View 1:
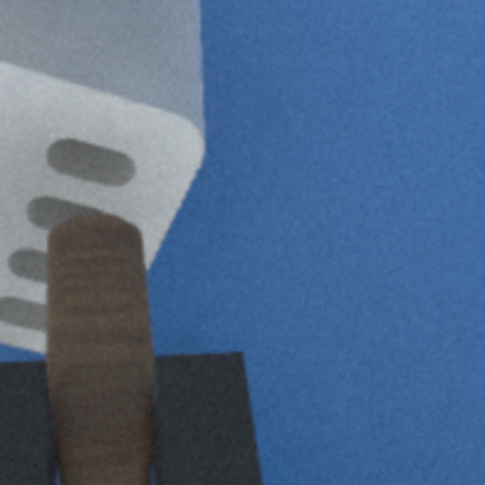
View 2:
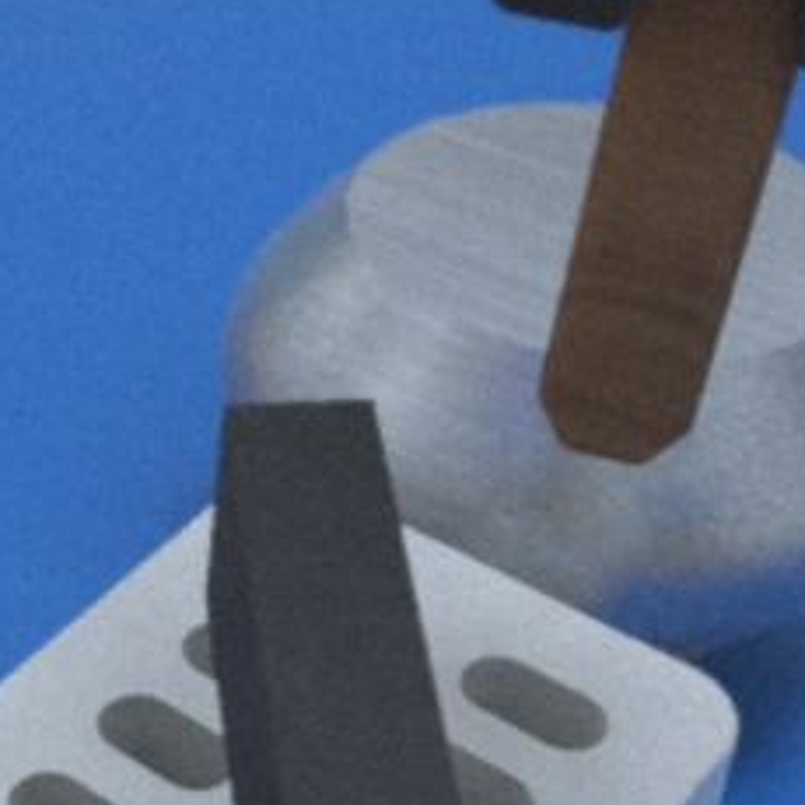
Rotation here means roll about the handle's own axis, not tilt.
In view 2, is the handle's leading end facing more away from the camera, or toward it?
Away

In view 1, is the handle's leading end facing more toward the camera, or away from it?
Away
